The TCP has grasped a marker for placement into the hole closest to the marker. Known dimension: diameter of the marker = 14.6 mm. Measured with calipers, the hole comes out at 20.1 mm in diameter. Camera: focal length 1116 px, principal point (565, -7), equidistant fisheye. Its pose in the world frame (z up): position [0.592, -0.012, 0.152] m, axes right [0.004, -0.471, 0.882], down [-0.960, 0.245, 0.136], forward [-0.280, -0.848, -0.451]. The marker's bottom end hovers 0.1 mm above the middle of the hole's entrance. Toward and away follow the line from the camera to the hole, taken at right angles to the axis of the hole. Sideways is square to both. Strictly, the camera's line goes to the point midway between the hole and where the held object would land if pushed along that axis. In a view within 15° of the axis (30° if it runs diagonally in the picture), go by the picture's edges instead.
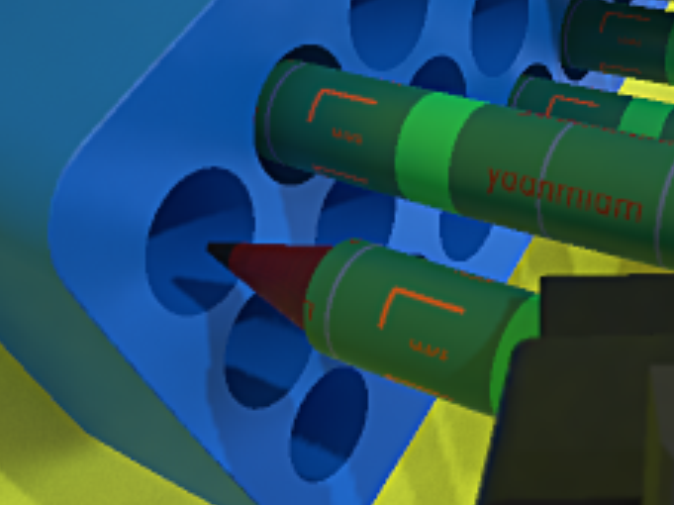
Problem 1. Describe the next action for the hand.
It's lined up and straight, so push it straight in.
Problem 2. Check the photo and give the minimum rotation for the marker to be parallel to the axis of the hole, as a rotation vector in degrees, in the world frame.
[0, 0, 0]
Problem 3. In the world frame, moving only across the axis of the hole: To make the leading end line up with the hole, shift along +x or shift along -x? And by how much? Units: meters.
0.0011 m +x
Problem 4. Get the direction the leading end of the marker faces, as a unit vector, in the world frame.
[0.00, 0.00, -1.00]
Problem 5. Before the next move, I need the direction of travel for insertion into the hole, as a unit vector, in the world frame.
[0.00, 0.00, -1.00]
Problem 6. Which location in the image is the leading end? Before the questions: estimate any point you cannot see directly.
(209, 247)
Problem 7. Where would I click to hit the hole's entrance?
(202, 242)
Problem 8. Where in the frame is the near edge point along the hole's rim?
(151, 222)
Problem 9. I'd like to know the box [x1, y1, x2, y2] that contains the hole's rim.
[145, 167, 254, 316]
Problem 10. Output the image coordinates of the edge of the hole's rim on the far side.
(248, 260)
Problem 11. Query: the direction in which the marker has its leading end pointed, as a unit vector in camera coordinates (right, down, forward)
[-0.88, -0.14, 0.45]
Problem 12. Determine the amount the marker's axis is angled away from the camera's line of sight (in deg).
49
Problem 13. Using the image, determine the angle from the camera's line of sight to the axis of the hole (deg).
48
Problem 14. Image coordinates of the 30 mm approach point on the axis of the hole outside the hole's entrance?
(388, 310)
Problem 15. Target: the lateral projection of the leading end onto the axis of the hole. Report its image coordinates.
(203, 242)
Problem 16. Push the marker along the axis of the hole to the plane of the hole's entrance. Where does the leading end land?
(209, 247)
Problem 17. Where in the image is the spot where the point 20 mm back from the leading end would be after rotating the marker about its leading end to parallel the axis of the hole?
(327, 291)
